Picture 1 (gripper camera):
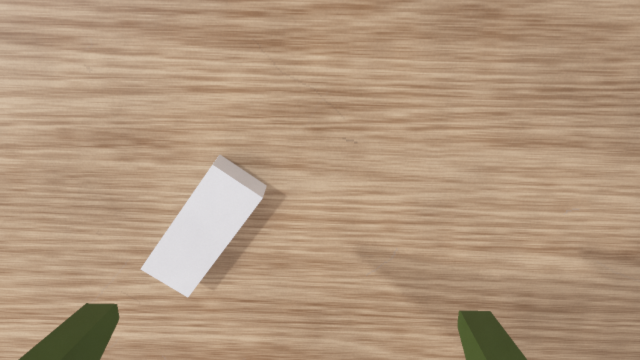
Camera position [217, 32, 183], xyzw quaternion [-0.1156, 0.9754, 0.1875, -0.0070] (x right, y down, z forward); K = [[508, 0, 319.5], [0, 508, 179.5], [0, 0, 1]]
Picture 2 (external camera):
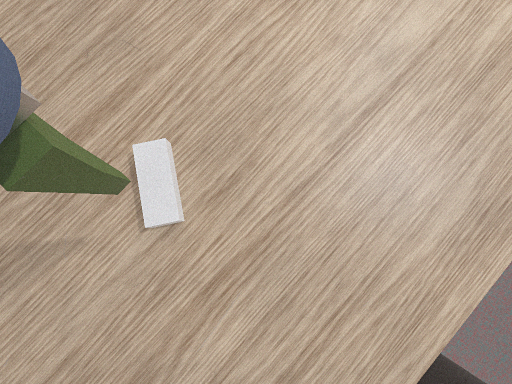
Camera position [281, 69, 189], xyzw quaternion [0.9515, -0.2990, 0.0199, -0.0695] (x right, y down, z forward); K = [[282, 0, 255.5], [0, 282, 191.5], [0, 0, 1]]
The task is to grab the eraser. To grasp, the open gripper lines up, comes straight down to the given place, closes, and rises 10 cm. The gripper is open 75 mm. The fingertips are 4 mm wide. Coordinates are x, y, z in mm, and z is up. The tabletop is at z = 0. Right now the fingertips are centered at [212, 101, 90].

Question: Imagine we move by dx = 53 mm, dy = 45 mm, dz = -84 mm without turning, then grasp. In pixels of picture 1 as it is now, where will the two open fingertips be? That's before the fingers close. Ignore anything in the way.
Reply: [61, 247] and [247, 250]

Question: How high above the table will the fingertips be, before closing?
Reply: 6 mm

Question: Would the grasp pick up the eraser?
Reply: Yes
